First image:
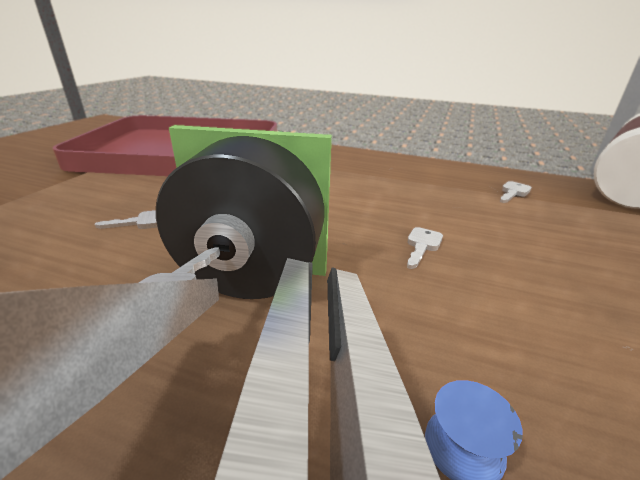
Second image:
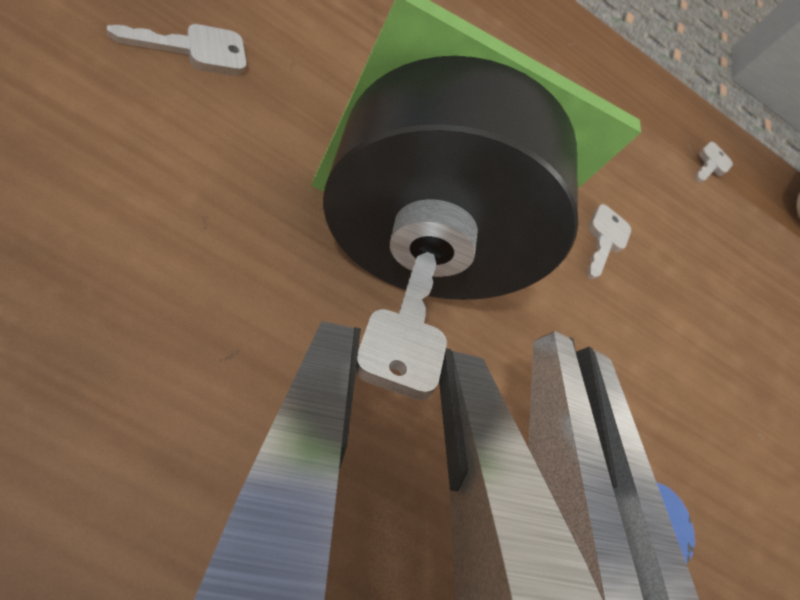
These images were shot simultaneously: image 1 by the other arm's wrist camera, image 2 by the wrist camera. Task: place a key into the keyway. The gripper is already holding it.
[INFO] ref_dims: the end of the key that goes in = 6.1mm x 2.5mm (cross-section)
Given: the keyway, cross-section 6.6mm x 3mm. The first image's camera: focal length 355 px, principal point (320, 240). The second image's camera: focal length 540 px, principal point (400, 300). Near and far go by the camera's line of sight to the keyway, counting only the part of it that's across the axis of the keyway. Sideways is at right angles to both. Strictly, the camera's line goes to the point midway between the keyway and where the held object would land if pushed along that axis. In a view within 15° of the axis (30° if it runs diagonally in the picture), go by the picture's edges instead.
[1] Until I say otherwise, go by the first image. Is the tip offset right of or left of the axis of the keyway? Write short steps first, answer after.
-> Tip at (217, 250), keyway at (221, 247)
Gap along the axis ≈ 2.4 mm
Pushed straight in, it lands at (219, 247)
Its miss has a component of 1.5 px left
Scale that way ≈ 2.55 px/mm
Offset = 1.5 / 2.55 = 0.6 mm
So: Left
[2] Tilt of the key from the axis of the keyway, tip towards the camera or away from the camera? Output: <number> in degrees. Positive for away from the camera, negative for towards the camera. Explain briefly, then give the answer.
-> Tip at (217, 250)
20 mm back along its center line: (186, 272)
If it were straight, that would be at (194, 281)
The difference has a component of 2.3 px towards the camera
At about 2.08 px/mm, that's 2.3 / 2.08 = 1.1 mm
Its back end leans asin(1.1 / 20) = 3° that way, so its tip points away from the camera
So: 3
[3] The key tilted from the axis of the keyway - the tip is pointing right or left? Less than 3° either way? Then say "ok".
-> Right
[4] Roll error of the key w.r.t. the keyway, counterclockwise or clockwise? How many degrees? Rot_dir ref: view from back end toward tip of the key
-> Counterclockwise, 11°
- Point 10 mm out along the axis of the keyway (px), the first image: (211, 261)
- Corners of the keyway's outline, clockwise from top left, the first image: (212, 243), (228, 245), (229, 251), (213, 250)
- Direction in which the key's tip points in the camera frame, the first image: [0.28, -0.34, 0.90]
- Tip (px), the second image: (429, 256)
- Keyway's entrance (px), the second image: (431, 250)
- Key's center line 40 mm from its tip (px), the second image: (395, 375)
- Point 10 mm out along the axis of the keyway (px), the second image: (426, 281)
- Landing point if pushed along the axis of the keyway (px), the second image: (430, 249)
